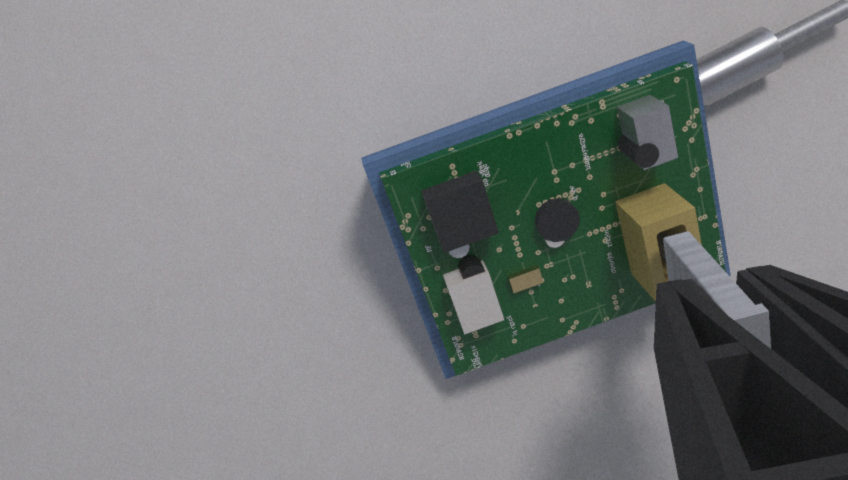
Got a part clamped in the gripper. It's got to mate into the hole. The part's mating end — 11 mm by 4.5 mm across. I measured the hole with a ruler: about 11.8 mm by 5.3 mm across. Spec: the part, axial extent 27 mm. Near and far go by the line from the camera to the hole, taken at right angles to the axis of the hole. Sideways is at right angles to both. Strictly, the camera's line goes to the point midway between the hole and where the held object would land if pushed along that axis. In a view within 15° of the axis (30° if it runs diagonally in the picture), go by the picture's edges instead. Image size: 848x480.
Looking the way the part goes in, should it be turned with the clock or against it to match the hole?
Against it
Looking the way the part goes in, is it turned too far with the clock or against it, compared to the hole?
With it
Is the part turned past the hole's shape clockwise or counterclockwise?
clockwise
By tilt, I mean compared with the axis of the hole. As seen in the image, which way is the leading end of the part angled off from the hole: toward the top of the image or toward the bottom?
top
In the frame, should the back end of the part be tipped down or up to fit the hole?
up
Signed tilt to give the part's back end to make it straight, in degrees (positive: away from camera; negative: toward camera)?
+2°
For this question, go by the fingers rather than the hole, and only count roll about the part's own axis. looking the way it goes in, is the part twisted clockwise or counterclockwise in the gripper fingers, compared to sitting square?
counterclockwise
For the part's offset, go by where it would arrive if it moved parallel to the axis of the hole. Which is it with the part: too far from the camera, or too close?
Too close to the camera, 1 mm.
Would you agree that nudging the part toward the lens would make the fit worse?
Yes
